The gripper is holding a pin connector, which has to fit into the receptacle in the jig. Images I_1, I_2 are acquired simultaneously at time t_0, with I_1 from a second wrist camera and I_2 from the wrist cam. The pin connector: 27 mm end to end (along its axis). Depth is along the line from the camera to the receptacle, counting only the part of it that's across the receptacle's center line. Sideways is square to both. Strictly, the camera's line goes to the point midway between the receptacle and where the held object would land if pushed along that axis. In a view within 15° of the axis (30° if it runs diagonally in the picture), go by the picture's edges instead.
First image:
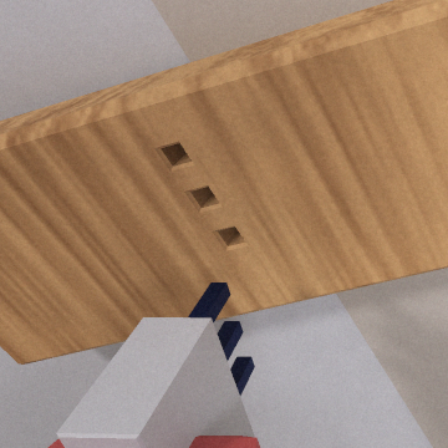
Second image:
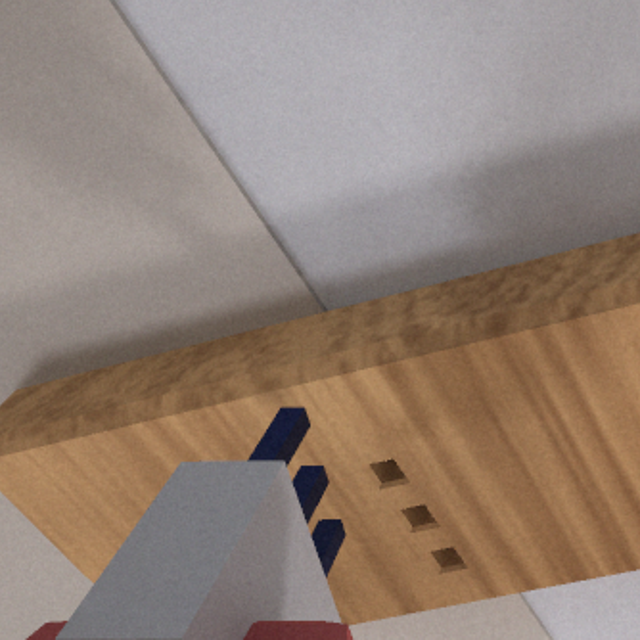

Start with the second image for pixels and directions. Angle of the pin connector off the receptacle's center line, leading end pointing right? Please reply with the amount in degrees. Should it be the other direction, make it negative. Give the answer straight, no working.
0
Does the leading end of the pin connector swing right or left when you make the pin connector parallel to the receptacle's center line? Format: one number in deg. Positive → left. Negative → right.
0
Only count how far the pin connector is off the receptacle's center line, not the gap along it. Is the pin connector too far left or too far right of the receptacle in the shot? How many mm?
Left, 12 mm
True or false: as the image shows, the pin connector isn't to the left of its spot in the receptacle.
False
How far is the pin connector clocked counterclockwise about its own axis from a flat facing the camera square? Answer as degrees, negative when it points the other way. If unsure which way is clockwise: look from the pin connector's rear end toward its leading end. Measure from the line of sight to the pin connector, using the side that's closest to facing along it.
32
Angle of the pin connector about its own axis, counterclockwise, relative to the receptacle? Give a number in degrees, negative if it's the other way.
-16
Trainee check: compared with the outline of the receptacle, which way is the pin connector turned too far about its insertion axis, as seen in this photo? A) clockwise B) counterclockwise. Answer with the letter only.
A
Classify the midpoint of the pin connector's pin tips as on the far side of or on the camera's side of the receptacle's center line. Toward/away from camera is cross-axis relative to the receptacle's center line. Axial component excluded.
Camera's side
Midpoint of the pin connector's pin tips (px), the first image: (234, 326)
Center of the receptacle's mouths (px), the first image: (203, 199)
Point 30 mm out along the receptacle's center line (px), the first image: (77, 353)
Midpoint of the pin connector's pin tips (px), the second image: (315, 474)
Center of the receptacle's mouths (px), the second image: (417, 518)
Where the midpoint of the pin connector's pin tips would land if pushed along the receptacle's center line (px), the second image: (349, 410)
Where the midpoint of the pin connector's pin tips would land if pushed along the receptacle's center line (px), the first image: (256, 285)
